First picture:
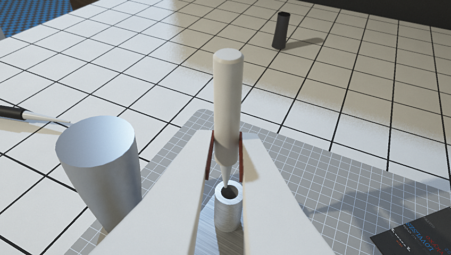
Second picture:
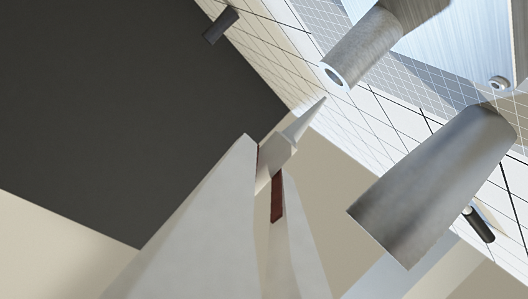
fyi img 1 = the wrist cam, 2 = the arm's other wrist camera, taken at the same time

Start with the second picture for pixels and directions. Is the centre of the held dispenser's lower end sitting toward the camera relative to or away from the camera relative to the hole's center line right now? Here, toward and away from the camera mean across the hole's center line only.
toward
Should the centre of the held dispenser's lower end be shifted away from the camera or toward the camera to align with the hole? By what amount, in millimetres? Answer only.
away, 2.1 mm
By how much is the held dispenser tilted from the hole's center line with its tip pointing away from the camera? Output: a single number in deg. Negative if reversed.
-1
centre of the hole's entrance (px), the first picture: (229, 191)
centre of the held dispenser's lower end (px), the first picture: (225, 186)
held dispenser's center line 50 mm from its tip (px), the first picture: (227, 115)
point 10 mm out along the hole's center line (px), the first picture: (230, 181)
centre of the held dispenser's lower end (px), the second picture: (325, 97)
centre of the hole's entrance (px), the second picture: (333, 77)
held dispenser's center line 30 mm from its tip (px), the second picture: (274, 152)
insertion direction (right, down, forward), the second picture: [0.69, -0.72, -0.03]
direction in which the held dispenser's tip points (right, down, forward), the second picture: [0.67, -0.74, -0.05]
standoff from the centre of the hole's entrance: 8.4 mm
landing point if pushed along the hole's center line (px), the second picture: (340, 82)
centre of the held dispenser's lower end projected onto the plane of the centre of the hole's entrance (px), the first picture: (224, 195)
